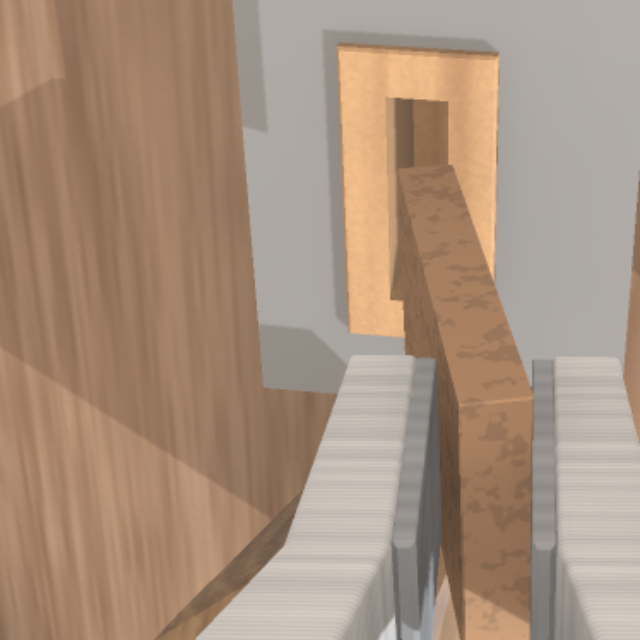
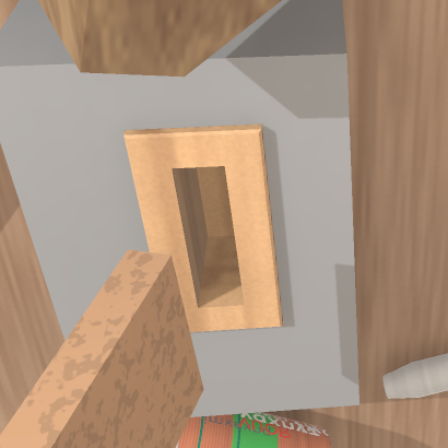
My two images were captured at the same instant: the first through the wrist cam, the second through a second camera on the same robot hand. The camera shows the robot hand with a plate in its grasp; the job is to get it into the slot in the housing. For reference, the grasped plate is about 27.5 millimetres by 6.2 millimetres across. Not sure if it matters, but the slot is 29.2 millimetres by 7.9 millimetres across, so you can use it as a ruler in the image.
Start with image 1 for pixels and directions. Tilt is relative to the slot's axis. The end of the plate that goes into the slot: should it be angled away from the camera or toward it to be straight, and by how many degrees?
Toward the camera, 7°

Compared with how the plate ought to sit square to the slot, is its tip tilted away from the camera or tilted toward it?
Away from the camera

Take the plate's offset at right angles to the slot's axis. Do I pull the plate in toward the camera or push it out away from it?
Push it out away from the camera, 1.5 mm.

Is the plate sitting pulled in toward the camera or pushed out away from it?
Pulled in toward the camera, 1.5 mm.

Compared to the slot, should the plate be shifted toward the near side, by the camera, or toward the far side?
Toward the far side, 1.5 mm.

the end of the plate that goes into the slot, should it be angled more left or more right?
right

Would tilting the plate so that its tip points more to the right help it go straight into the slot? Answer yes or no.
yes

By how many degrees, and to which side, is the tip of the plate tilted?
15° to the left

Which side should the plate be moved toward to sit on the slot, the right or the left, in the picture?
left

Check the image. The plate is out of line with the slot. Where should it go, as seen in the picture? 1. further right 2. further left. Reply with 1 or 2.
2

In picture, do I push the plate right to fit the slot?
No
